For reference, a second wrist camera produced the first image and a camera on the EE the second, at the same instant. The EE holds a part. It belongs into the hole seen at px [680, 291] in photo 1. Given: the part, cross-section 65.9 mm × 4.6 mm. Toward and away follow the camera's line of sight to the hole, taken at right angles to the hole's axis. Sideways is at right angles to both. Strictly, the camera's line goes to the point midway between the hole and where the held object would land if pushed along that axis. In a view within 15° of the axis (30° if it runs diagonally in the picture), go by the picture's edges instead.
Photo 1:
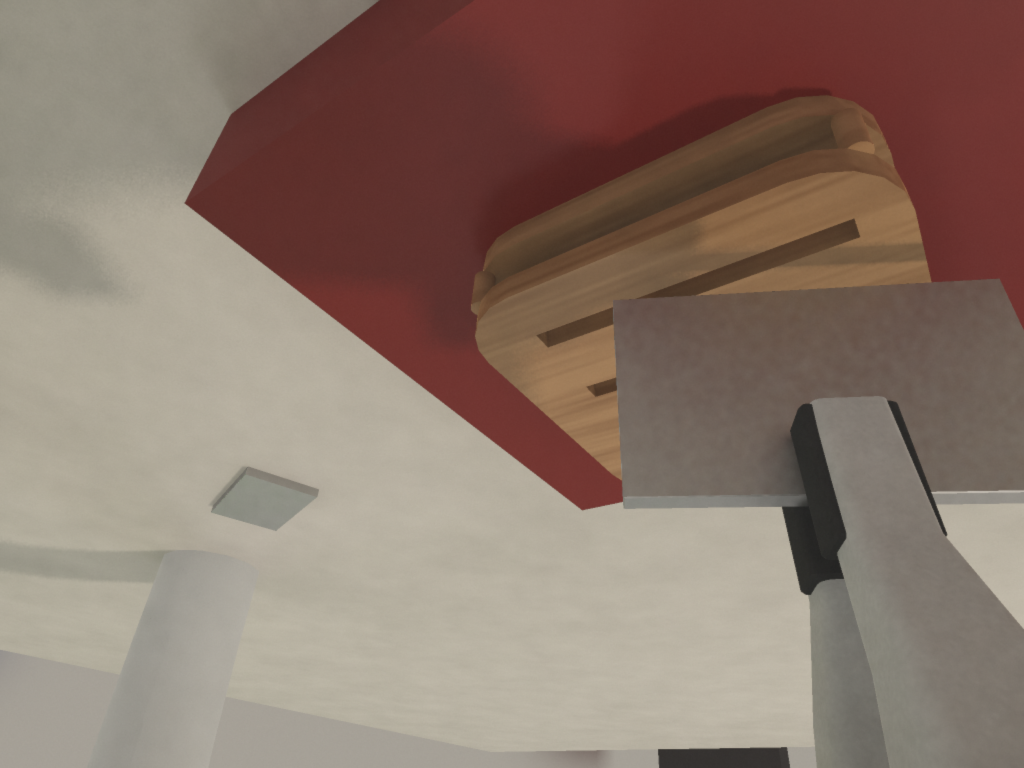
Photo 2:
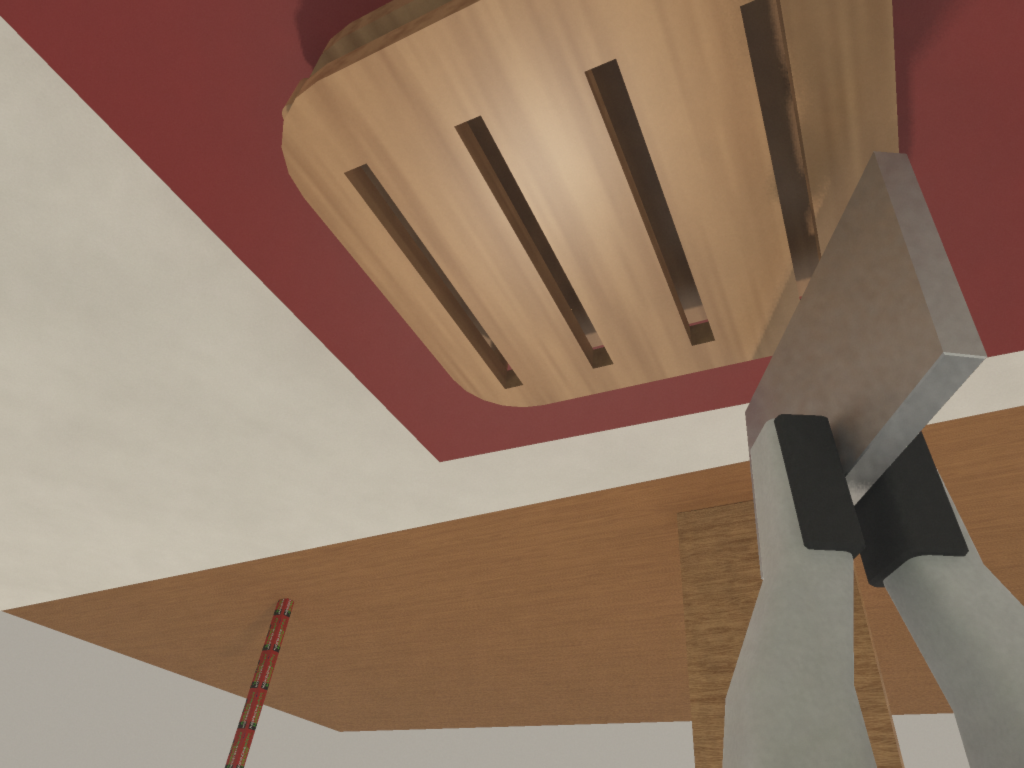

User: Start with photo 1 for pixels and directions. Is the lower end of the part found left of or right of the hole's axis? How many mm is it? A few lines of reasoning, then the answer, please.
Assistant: Leading end at x=795, y=297, hole at x=680, y=291
Gap along the axis ≈ 9.5 mm
Pushed straight in, it lands at x=786, y=260
Its miss has a component of 109.8 px right
Scale that way ≈ 5.39 px/mm
Offset = 109.8 / 5.39 = 20.4 mm
So: 20.4 mm right

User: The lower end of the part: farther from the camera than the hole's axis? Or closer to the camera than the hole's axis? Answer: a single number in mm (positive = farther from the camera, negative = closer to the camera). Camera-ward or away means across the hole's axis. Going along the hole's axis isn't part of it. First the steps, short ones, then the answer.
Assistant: Photo 1: leading end at x=795, y=297, hole at x=680, y=291
Photo 2: leading end at x=808, y=309, hole at x=793, y=189
Let g be the gap along the axis, d the offset away from photo 1's camera, and s the offset to the right in photo 1
s ≈ 20.4 mm
In photo 1 it looks 3.9 mm out along the axis: 0.74 g + 0.67 d - 0.07 s = 3.9
In photo 2 it looks -3.4 mm across the axis (right is positive): -0.96 d - 0.29 s = -3.4
Solving: g = 9.6 mm, d = -2.6 mm
So: -2.6

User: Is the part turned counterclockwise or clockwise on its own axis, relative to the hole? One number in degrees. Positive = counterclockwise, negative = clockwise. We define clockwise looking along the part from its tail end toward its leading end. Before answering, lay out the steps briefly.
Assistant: Across its leading end, its midline runs from x=612, y=307 to x=992, y=286
Matched to the hole, that would run from x=630, y=351 to x=1013, y=226
So it's rolled about 26° clockwise
So: -26

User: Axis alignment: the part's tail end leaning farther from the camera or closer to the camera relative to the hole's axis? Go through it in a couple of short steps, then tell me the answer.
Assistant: Leading end at x=795, y=297
20 mm back along its center line: x=818, y=390
If it were straight, that would be at x=817, y=387
The difference has a component of 3.2 px farther from the camera
At about 3.29 px/mm, that's 3.2 / 3.29 = 1.0 mm
Its tail end leans asin(1.0 / 20) = 3° that way, so its leading end points closer to the camera
So: farther

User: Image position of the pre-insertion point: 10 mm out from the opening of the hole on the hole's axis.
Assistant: x=684, y=329

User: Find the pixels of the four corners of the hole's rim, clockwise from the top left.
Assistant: x=536, y=335, x=854, y=218, x=860, y=237, x=547, y=347

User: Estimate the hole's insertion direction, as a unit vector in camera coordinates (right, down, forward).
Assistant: [0.06, -0.82, 0.57]

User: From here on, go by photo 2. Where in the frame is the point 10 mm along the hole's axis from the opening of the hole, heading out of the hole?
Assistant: x=804, y=225

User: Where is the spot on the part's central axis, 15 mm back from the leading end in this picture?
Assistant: x=820, y=372

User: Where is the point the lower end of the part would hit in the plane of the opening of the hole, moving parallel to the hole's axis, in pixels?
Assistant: x=799, y=275
